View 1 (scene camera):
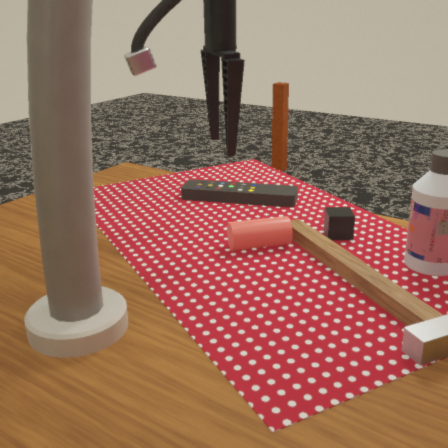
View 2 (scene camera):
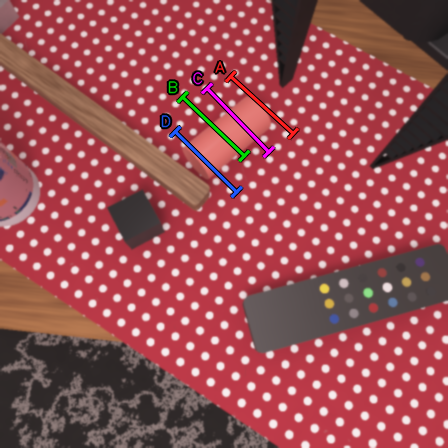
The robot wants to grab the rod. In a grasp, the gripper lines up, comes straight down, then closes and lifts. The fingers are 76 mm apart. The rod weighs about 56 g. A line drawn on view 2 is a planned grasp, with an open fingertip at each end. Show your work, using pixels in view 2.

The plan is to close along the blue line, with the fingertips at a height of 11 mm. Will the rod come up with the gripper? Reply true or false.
Open fingertips: [175, 131] and [236, 192]
Way in: clear.
The fingers overlap it by 22 mm from their tips.
Width at the pads: 32 mm
Once gripped, the pads press on it head-on.
Weight: about 56 g
Center of mass: [227, 137], 27 mm horizontally from the middle of where it's gripped
The pads can hold that.
Answer: true
